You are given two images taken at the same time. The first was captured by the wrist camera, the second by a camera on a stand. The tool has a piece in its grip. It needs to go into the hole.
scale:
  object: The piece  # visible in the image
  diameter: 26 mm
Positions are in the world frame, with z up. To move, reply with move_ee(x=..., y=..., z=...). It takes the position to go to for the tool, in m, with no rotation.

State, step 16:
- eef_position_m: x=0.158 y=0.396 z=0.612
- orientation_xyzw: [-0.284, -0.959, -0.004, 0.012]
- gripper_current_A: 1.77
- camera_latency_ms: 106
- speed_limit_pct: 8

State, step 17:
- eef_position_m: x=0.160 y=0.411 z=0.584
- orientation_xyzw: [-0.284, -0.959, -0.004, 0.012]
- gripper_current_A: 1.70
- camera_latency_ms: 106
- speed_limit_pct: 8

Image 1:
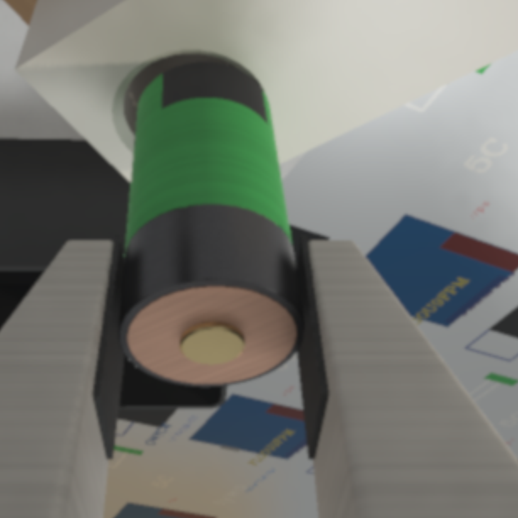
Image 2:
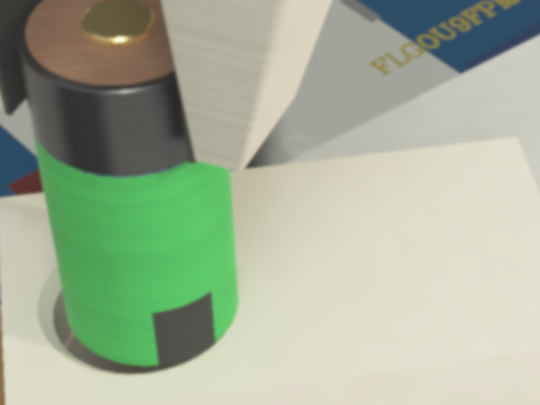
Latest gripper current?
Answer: 1.70 A

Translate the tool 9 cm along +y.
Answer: move_ee(x=0.160, y=0.501, z=0.584)
